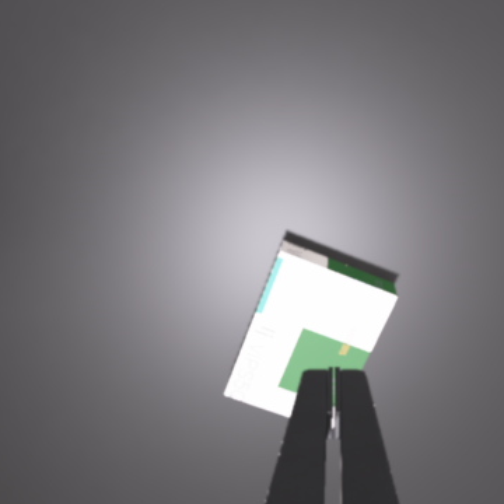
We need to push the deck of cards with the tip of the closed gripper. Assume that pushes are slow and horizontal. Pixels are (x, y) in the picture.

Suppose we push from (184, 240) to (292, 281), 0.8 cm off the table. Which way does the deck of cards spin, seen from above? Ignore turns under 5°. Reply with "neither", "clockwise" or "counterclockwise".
clockwise
